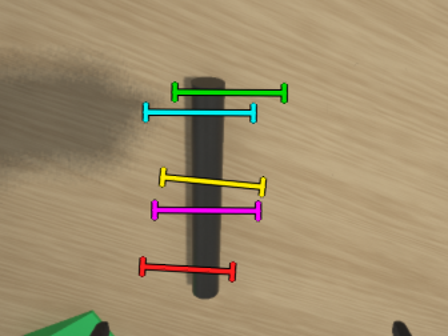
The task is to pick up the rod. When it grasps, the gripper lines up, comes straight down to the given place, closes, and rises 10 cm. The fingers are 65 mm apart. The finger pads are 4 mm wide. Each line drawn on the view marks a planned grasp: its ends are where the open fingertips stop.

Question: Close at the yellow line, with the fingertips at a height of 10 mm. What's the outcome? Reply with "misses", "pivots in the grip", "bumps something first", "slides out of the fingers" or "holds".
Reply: holds
